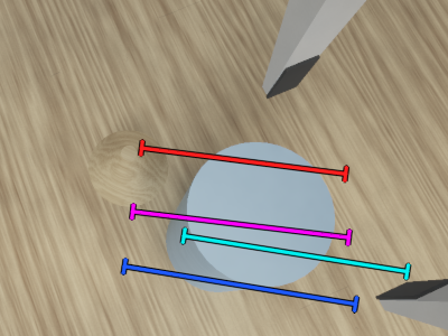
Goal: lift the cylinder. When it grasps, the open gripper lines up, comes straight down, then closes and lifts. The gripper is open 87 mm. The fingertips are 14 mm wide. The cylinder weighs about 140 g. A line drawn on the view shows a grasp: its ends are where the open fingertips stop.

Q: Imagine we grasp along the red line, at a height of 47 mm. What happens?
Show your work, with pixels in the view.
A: Open fingertips: [141, 148] and [345, 173]
Way in: clear.
The fingers overlap it by 32 mm from their tips.
They meet a corner or a slope.
That's too steep for friction to hold.
Answer: It slips out as the fingers close.
